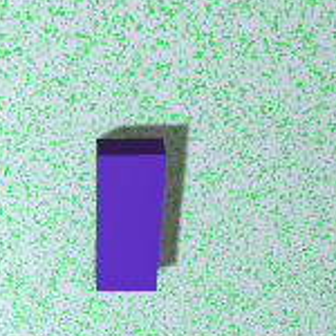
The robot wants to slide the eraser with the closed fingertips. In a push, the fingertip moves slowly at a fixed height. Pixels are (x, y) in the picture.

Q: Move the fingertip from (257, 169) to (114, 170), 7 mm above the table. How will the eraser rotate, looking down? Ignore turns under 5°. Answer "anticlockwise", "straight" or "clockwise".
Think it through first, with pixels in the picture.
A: In the picture, it goes mostly left.
The center of mass is at (127, 218).
The push's line passes above the center of mass.
Pushing left, above the center of mass, turns it counterclockwise.
Answer: anticlockwise
